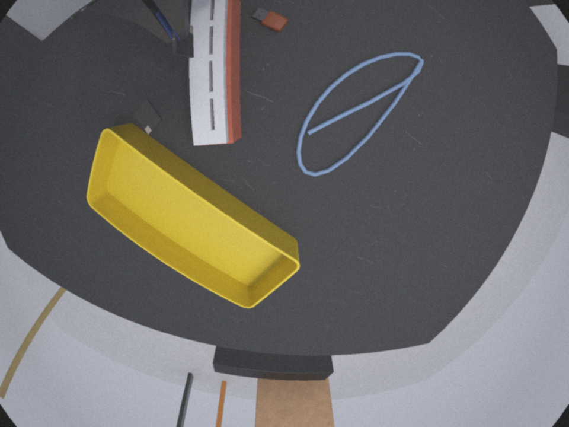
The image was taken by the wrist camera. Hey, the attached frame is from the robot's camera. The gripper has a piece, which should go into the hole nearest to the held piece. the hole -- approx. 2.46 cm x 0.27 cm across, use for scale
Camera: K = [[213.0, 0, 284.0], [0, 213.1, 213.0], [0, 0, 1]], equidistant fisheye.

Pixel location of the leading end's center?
(192, 41)

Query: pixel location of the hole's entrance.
(210, 39)

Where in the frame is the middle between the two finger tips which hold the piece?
(178, 37)

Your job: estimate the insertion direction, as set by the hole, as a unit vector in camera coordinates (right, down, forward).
[-0.01, -0.47, 0.88]

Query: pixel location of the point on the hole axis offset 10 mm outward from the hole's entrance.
(206, 35)

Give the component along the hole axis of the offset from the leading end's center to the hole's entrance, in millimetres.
16.4 mm

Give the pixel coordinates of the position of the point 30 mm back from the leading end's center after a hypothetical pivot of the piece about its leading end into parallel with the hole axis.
(172, 29)

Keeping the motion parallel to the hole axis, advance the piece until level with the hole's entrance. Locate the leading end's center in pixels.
(200, 47)

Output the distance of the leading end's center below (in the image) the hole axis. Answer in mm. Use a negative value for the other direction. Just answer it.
5.1

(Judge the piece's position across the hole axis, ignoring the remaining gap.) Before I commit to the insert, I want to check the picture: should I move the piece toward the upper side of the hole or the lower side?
Move it toward the upper side in the picture.

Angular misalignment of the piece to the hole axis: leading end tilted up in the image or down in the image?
Up

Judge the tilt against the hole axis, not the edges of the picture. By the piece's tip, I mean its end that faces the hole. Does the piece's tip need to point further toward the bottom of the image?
Yes
